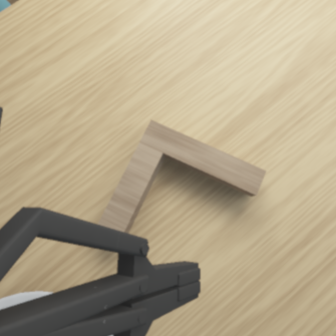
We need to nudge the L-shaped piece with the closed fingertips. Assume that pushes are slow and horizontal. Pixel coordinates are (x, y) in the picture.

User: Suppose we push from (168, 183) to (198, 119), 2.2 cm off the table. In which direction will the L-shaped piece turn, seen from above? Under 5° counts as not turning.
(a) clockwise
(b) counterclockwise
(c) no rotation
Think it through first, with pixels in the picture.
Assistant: In the picture, it goes mostly up.
The center of mass is at (173, 171).
The push's line passes through the center of mass.
Pushing up, through the center of mass, slides it with almost no turn.
Answer: c
